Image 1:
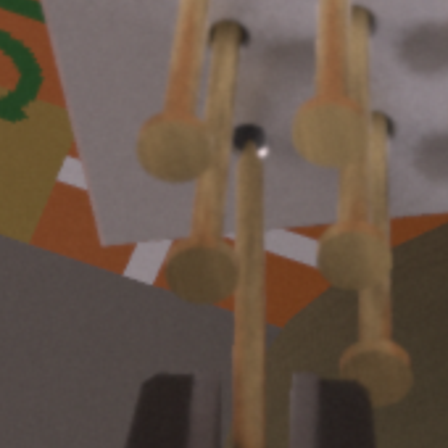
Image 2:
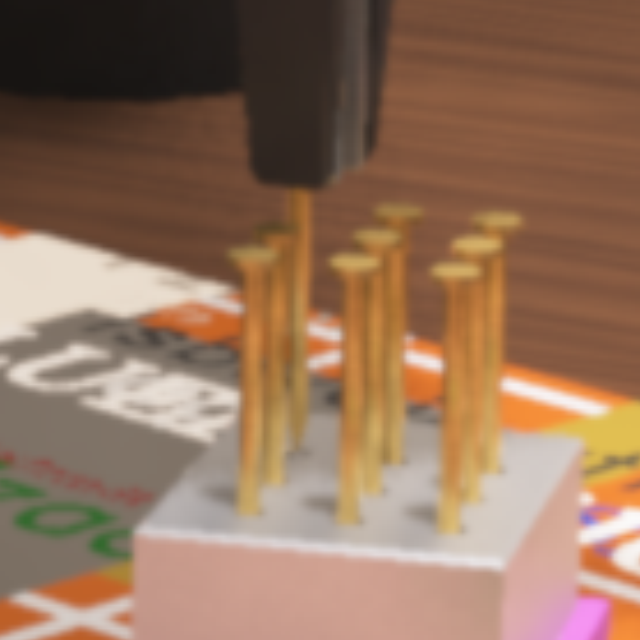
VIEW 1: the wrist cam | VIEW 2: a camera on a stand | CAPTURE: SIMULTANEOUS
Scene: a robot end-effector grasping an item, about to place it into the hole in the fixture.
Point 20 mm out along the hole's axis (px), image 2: [299, 260]
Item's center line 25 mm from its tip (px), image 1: [249, 378]
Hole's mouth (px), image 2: [295, 452]
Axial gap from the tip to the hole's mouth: 0.2 mm
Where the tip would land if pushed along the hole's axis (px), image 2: [296, 452]
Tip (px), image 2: [296, 451]
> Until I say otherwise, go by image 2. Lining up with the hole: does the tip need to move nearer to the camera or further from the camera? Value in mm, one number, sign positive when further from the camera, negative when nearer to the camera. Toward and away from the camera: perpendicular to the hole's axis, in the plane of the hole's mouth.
0.2
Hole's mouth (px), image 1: [249, 141]
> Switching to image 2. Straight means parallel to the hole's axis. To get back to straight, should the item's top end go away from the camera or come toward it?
Away
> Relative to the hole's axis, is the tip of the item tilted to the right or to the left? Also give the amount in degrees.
Right, 1°
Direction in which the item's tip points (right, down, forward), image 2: [-0.01, 0.94, 0.35]
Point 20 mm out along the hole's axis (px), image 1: [233, 326]
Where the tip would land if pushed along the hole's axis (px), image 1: [250, 139]
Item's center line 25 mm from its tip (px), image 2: [299, 215]
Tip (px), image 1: [250, 140]
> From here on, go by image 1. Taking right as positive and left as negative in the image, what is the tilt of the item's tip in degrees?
-3°
